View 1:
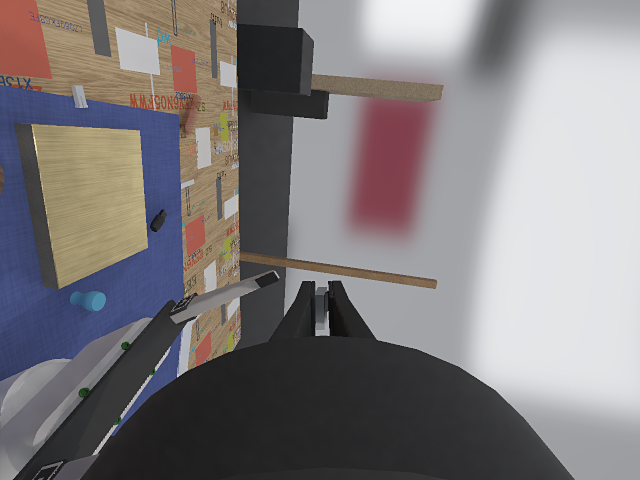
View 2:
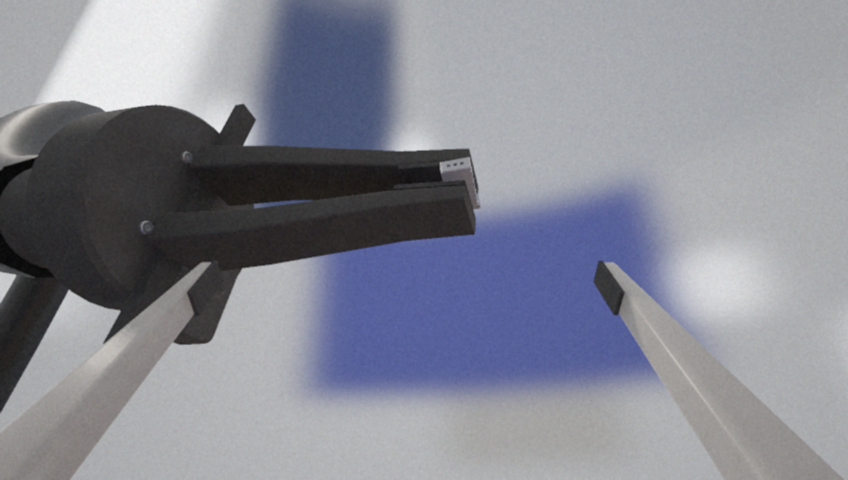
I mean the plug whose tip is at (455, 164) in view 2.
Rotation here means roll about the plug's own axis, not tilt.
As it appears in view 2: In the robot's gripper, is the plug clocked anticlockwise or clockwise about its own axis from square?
Anticlockwise

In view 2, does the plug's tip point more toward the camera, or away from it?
Toward
